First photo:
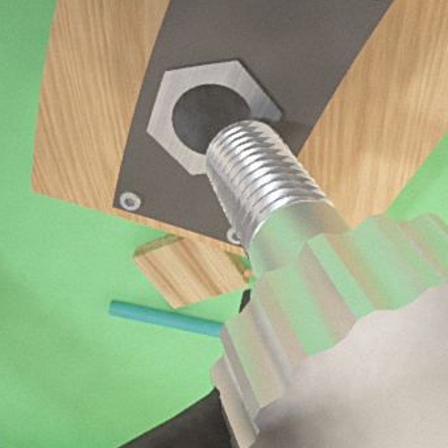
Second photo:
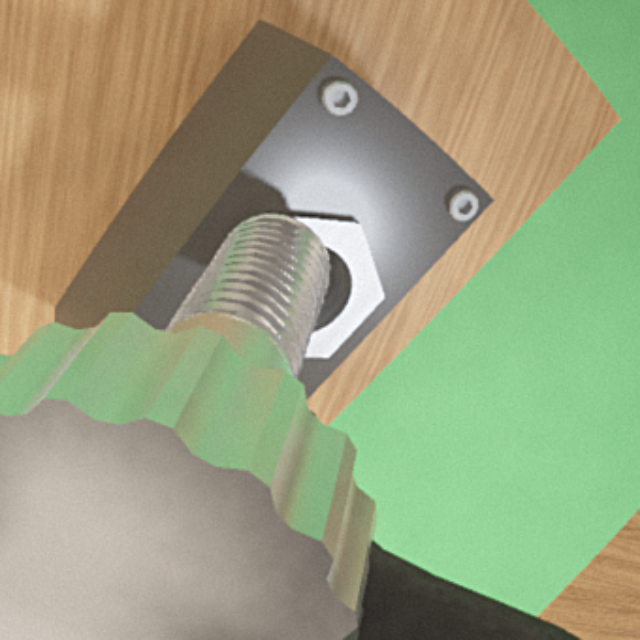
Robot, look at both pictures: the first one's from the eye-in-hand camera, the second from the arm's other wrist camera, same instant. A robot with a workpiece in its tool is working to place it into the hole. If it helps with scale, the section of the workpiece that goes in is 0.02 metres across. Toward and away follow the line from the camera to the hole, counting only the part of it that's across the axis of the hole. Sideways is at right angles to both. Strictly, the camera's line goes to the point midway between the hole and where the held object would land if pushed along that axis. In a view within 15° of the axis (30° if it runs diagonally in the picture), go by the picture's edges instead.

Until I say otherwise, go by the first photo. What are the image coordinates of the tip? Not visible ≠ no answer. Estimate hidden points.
(243, 155)

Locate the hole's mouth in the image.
(211, 121)

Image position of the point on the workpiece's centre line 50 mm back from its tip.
(318, 276)

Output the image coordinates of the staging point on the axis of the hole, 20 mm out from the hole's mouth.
(191, 164)

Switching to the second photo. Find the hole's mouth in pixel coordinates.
(302, 290)

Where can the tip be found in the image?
(277, 261)

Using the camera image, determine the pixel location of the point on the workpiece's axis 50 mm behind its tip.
(201, 418)

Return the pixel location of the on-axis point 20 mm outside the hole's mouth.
(333, 345)

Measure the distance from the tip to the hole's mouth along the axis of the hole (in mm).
4.8 mm

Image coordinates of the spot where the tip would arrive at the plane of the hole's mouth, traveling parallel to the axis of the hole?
(271, 250)

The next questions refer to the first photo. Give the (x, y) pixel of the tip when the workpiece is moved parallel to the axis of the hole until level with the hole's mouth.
(246, 145)

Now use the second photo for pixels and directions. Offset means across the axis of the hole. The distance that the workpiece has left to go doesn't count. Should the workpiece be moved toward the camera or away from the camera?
away from the camera

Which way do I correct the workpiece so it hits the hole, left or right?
right

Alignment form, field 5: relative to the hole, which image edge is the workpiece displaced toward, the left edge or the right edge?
Left edge

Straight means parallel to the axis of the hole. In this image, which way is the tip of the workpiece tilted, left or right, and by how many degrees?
Right, 21.0 degrees

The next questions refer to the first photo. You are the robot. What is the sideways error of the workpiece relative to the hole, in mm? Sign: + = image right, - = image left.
+10.6 mm

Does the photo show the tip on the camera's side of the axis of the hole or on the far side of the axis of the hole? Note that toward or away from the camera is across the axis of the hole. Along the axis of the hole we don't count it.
Far side

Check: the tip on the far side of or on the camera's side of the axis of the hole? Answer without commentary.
Far side

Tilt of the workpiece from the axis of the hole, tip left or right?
Left
